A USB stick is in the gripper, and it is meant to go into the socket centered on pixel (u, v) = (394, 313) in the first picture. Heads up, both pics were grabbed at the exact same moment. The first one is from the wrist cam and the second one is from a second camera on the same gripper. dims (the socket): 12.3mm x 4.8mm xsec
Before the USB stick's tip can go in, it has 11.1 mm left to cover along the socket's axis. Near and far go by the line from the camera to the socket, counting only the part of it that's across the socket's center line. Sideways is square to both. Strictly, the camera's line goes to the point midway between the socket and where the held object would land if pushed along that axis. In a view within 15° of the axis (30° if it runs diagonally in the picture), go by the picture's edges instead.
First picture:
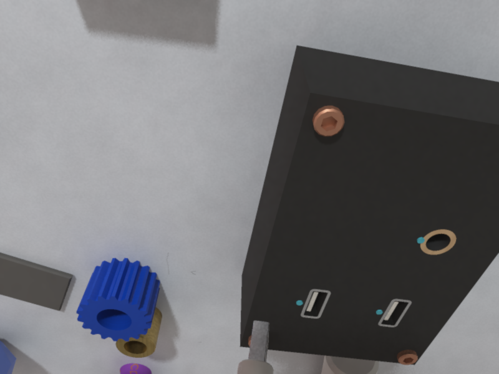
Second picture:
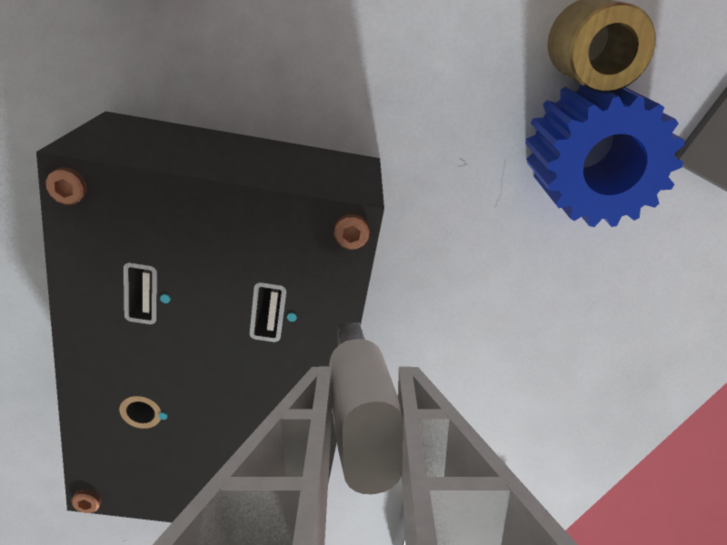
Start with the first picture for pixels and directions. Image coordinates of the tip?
[261, 330]

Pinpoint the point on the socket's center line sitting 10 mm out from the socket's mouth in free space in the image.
[403, 340]

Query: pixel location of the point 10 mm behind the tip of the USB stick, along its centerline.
[257, 364]

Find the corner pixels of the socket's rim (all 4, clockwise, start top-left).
[394, 300], [409, 302], [394, 325], [380, 324]

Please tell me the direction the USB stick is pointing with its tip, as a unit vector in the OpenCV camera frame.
[0.14, -0.69, 0.71]

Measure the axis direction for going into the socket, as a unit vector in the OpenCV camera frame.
[0.00, -0.59, 0.80]

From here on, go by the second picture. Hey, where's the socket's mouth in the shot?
[140, 294]

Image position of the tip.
[348, 350]

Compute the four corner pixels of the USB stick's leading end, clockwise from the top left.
[336, 323], [359, 321], [360, 376], [338, 377]

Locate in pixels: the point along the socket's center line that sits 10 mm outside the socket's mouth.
[123, 319]

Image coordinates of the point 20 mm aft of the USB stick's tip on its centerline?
[362, 404]

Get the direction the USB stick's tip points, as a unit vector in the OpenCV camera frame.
[-0.14, -0.34, 0.93]

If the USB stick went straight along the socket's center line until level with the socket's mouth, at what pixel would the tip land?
[350, 320]

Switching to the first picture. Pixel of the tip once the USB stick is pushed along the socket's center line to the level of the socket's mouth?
[260, 300]

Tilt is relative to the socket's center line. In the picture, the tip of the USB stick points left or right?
right

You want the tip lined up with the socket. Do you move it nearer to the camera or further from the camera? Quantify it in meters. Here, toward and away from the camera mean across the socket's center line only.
0.0160 m further

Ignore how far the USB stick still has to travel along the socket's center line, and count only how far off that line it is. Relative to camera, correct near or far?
Far

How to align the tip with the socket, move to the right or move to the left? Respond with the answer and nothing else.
right

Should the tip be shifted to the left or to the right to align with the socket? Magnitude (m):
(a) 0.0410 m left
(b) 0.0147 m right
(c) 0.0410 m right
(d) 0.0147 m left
c

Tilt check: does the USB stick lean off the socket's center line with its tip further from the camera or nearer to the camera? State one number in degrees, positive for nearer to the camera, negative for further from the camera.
6

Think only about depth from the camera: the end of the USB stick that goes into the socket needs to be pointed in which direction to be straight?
Away from the camera

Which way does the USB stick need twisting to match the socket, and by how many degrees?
Clockwise, 10°

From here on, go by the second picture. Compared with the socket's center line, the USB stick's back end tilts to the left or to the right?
right

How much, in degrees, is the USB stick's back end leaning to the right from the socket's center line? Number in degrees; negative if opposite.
4

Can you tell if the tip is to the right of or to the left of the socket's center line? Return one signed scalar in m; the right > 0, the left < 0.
0.0430
